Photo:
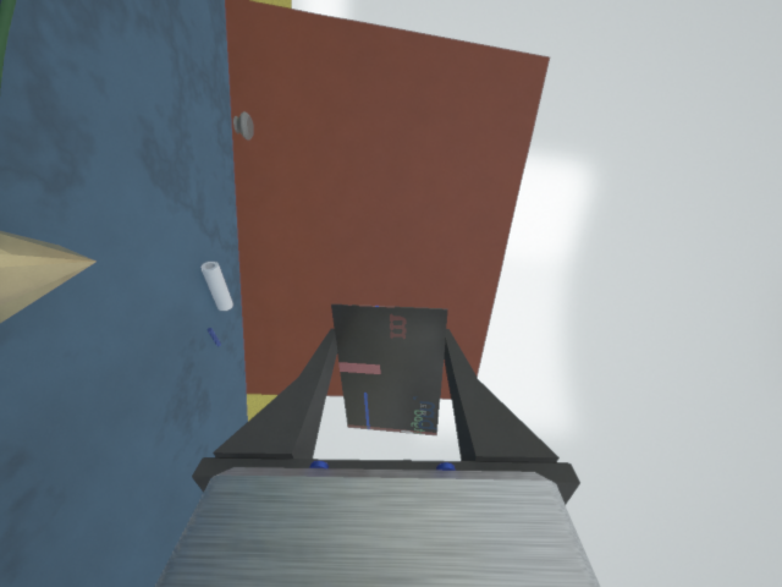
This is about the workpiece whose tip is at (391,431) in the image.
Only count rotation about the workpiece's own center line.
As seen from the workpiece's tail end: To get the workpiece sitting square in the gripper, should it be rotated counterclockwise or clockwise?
Counterclockwise
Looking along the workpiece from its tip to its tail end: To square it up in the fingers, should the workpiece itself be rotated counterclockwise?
No
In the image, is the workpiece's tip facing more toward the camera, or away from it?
Away
